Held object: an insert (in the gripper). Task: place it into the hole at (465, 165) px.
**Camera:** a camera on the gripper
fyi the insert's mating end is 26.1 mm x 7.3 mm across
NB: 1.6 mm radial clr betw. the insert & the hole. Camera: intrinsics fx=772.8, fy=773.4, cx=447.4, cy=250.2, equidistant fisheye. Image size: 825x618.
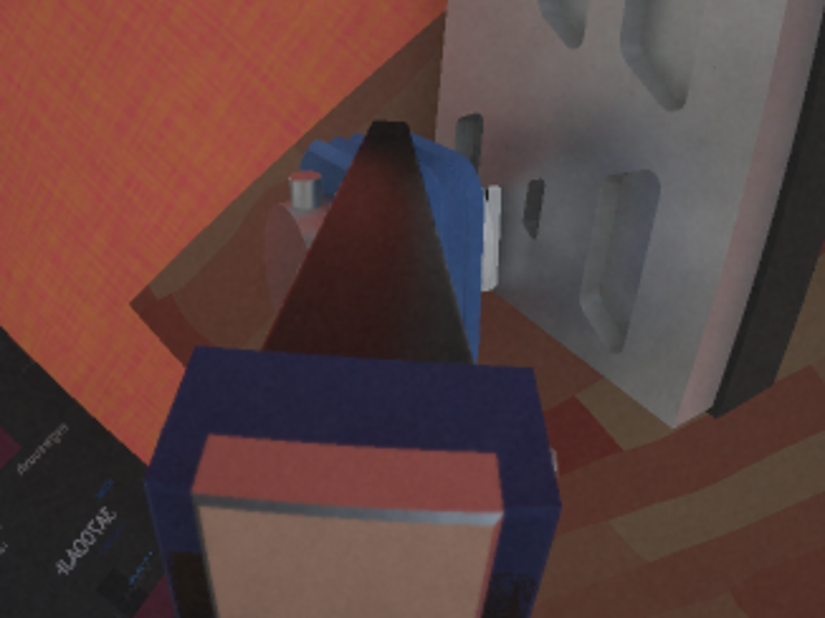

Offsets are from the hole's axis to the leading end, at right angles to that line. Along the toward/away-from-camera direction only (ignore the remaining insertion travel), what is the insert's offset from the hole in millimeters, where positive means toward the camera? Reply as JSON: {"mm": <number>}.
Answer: {"mm": 6.6}

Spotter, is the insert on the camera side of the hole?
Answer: Yes

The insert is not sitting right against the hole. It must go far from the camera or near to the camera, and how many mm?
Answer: Far from the camera, by 6.6 mm.

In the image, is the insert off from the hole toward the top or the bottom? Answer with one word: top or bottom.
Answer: bottom

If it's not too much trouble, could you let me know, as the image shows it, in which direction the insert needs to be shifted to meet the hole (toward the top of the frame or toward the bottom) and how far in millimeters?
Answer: Toward the top of the frame, 17.1 mm

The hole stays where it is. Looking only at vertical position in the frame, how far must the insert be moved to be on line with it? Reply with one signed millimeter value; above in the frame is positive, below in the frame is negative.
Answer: +17.1 mm

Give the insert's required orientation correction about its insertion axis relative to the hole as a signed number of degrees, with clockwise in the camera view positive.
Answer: 6.0°

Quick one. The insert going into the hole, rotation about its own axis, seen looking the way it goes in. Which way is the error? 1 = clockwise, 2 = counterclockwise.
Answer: 2
